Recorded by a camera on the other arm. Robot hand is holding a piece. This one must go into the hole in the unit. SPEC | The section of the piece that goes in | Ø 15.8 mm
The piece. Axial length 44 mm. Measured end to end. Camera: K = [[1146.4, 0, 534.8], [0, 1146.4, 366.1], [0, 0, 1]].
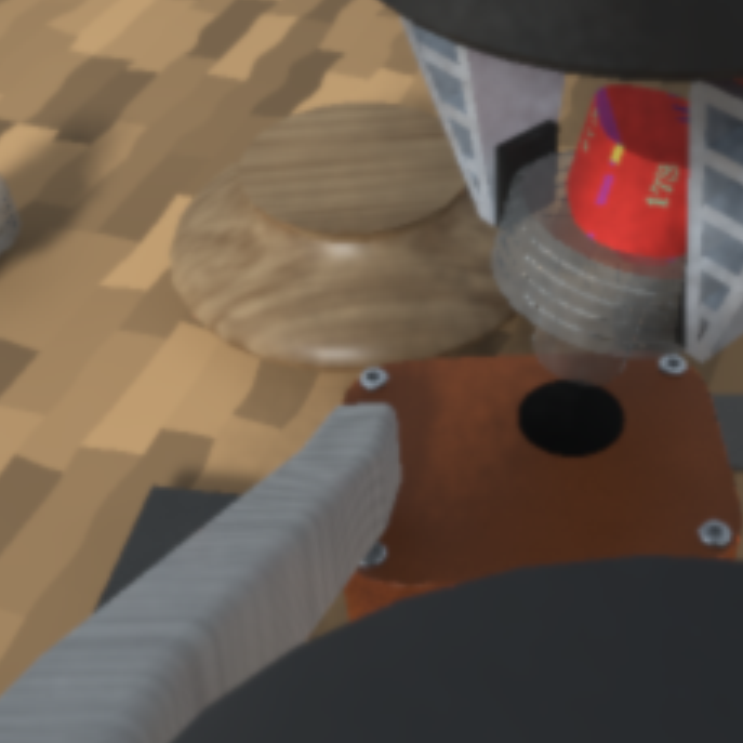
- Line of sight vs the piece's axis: 53°
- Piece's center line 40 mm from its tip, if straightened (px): [590, 150]
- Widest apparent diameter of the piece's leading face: 90 px
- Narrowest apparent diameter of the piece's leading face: 54 px
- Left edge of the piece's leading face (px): [534, 344]
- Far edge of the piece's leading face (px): [578, 328]
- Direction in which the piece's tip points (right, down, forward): [-0.25, 0.75, 0.61]
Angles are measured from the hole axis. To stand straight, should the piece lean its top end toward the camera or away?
toward
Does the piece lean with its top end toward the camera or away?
away
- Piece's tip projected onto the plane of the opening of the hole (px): [575, 385]
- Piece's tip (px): [577, 355]
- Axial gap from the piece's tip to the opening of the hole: 7.1 mm
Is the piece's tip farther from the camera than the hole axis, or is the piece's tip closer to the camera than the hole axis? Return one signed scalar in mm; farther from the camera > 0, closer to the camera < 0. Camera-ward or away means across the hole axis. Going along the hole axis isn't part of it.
7.5
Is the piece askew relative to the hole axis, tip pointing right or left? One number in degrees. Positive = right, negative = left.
-13
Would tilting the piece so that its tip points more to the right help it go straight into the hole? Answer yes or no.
yes
